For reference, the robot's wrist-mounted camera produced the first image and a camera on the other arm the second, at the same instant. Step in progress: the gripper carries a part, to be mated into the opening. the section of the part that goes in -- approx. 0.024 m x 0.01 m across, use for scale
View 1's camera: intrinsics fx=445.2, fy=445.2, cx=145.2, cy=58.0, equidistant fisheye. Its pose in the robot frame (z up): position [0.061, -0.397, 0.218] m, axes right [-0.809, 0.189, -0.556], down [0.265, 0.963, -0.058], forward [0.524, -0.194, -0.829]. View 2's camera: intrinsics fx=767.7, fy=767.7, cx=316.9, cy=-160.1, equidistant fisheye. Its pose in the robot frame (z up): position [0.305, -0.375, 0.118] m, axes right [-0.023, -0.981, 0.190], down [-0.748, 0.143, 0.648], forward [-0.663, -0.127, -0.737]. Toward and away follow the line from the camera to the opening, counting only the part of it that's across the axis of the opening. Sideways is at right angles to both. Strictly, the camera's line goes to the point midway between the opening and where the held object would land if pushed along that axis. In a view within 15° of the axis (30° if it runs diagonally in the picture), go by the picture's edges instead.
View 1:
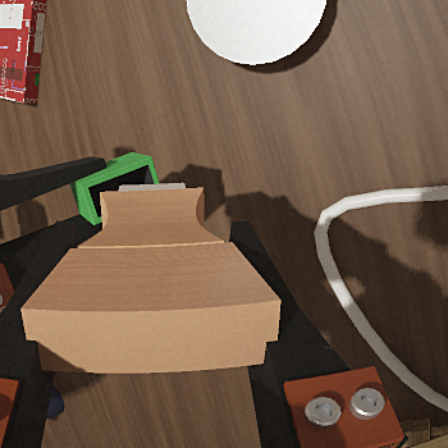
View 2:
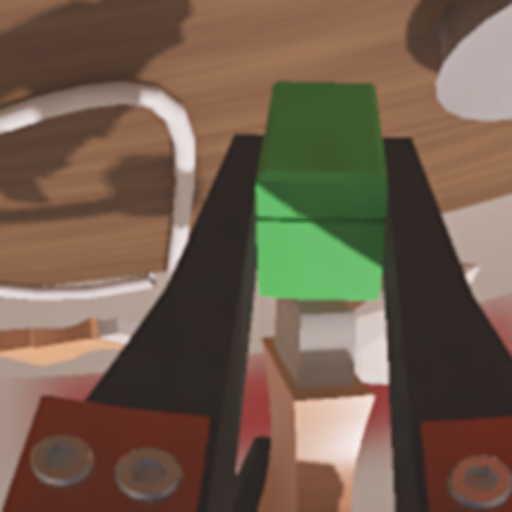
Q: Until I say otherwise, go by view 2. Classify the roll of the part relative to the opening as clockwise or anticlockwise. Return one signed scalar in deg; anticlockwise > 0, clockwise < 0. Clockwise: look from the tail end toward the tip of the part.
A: -14

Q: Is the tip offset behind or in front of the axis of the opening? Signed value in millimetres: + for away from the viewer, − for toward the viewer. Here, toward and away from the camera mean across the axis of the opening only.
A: 4.9

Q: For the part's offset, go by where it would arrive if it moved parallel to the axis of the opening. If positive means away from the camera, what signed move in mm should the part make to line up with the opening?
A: -4.9 mm

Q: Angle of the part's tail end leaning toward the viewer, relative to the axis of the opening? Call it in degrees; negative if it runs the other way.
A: 25

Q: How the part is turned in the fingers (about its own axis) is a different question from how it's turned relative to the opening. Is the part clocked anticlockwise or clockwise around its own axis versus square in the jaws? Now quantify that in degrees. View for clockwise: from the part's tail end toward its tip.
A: anticlockwise, 3°
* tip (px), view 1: (152, 196)
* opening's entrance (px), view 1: (123, 190)
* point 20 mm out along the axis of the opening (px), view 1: (142, 199)
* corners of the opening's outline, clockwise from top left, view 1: (87, 187), (148, 164), (157, 193), (98, 217)
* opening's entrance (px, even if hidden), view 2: (320, 240)
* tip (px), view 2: (313, 296)
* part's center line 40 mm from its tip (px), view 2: (308, 473)
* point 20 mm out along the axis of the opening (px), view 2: (318, 321)
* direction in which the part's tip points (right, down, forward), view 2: [0.03, -0.95, 0.31]
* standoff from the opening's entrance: 17.7 mm
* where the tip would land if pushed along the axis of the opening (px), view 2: (315, 224)
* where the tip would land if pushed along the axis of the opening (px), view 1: (134, 188)

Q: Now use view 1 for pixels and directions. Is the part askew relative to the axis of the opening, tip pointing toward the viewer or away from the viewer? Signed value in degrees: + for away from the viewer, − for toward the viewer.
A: 19

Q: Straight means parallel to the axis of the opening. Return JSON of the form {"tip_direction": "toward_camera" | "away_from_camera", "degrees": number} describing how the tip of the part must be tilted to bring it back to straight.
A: {"tip_direction": "toward_camera", "degrees": 19}

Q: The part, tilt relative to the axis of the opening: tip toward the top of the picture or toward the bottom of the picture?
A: up
